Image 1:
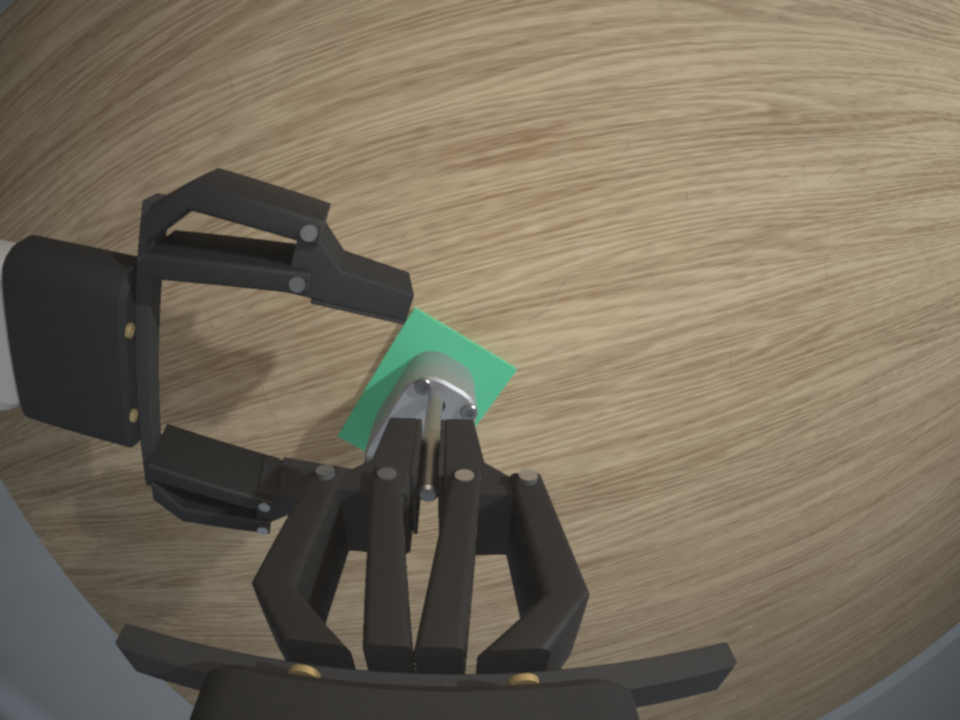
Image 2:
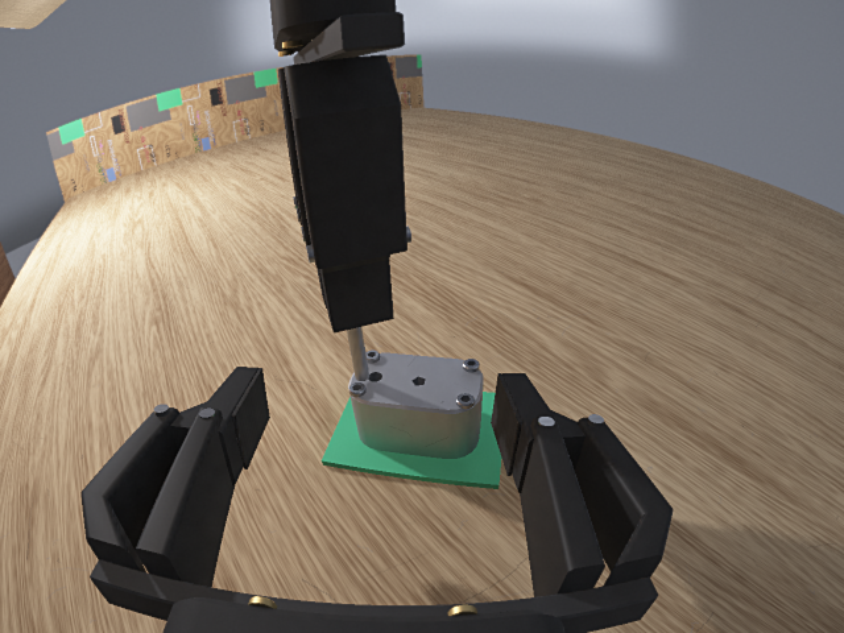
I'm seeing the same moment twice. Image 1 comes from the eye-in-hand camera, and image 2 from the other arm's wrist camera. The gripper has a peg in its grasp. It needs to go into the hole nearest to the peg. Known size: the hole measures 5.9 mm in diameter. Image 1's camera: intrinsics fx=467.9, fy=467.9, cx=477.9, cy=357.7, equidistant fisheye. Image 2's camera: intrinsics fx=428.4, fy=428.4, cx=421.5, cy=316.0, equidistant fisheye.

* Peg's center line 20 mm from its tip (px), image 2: [355, 336]
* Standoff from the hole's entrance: 1.8 mm
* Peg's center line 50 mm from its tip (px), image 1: [429, 475]
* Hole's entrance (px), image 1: [437, 406]
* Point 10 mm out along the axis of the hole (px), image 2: [372, 357]
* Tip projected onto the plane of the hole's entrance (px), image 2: [363, 381]
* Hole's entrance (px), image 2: [375, 376]
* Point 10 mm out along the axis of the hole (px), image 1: [436, 418]
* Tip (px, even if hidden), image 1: [435, 396]
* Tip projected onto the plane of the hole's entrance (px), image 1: [435, 393]
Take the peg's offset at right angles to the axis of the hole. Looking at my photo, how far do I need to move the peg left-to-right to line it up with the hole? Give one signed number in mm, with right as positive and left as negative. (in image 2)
+4.9 mm
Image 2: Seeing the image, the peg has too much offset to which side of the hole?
The left
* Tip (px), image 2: [362, 377]
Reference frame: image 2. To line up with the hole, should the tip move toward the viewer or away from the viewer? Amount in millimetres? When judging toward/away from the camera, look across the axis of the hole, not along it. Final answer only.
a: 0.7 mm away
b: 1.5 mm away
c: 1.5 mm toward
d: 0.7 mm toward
b
